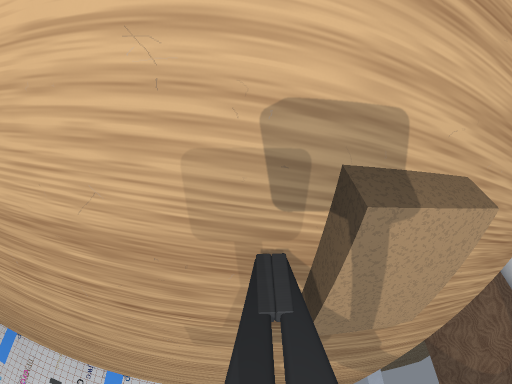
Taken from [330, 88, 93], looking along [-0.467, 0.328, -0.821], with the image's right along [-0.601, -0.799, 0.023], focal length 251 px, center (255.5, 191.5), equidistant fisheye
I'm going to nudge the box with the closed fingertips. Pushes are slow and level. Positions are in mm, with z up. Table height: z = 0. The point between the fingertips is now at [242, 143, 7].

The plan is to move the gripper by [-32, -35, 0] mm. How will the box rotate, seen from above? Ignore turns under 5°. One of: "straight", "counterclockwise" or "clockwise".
straight

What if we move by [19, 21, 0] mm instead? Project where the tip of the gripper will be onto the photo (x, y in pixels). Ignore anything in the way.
[216, 256]

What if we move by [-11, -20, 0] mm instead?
[312, 253]

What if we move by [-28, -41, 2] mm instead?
[359, 253]

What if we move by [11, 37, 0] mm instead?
[206, 274]
